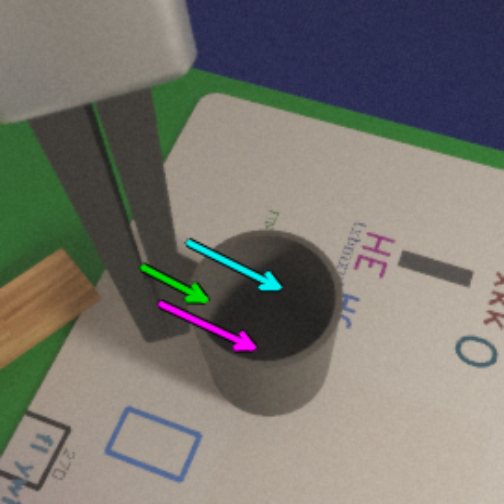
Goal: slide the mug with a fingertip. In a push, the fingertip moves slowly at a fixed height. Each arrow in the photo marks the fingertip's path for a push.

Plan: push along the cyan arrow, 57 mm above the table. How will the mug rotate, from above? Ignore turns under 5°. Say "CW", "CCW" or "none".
CW
